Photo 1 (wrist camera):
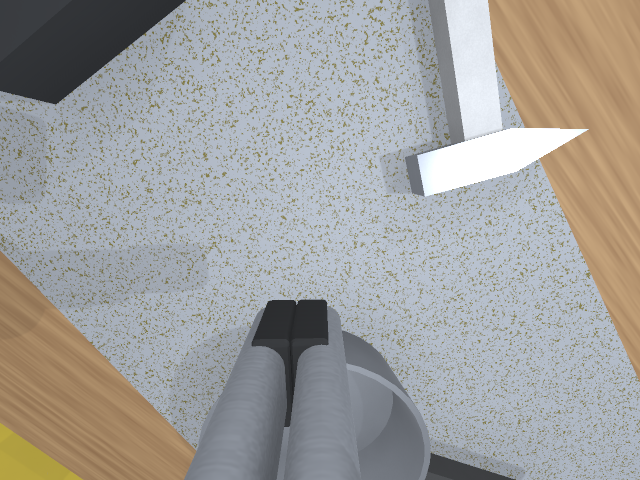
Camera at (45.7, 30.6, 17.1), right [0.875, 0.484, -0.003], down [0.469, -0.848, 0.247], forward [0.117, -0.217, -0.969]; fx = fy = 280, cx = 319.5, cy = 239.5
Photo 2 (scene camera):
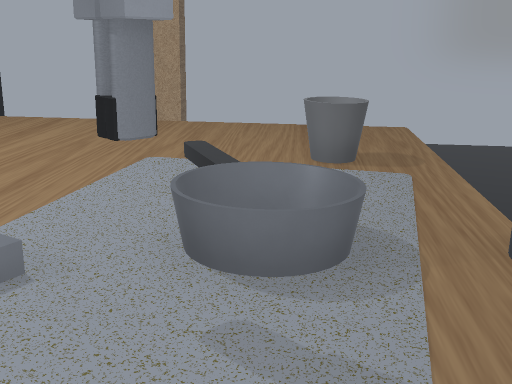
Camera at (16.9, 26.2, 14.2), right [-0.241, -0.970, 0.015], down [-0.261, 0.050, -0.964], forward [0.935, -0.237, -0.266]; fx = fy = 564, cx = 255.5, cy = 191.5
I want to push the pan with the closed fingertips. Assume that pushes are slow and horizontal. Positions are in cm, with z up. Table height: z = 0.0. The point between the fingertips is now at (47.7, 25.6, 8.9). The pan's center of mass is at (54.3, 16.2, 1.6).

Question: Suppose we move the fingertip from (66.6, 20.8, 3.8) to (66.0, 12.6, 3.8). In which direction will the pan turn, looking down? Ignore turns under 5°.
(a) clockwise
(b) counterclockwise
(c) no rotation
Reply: a
